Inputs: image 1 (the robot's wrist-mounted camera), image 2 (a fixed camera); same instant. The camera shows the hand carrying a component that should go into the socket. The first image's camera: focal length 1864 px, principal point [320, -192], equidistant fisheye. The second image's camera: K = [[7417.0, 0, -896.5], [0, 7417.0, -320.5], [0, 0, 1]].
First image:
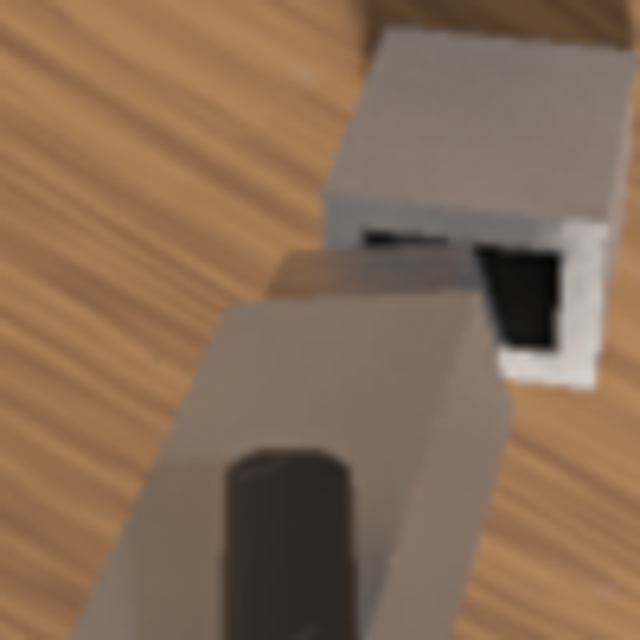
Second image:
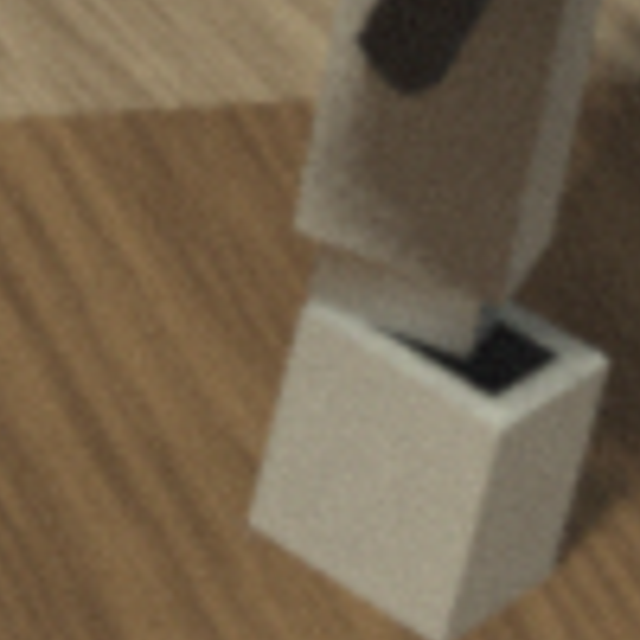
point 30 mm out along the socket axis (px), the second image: [538, 20]
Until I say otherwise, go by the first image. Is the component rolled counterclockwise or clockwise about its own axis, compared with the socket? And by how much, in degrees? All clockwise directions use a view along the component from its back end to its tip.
counterclockwise, 15°
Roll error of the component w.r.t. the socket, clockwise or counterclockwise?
counterclockwise
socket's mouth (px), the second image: [455, 334]
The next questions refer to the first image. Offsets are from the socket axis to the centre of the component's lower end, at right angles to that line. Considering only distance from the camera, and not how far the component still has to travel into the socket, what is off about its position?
It is too far from the camera
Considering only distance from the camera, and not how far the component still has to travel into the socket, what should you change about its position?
Move it closer to the camera
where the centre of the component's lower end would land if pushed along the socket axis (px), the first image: [396, 289]
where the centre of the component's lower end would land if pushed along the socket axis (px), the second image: [407, 307]
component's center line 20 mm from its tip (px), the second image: [450, 95]
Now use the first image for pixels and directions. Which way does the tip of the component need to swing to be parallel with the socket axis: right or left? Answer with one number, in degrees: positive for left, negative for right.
1
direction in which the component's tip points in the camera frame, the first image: [0.26, -0.44, 0.86]
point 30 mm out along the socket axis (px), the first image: [366, 621]
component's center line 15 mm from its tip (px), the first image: [338, 446]
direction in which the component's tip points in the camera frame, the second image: [-0.07, 0.84, 0.53]
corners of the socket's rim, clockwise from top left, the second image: [349, 312], [419, 269], [562, 356], [492, 401]
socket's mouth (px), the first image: [460, 293]
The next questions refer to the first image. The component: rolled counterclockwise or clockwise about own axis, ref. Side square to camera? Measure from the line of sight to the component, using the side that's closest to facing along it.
counterclockwise
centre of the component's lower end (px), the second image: [408, 302]
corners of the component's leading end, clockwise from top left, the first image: [290, 251], [469, 240], [499, 335], [324, 343]
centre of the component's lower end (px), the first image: [394, 294]
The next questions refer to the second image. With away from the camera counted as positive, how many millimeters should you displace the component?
-2 mm
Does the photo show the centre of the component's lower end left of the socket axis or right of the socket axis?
left
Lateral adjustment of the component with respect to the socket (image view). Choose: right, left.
Right
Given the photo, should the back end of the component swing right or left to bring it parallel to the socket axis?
right
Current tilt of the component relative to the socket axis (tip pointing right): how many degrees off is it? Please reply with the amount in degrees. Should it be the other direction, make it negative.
2
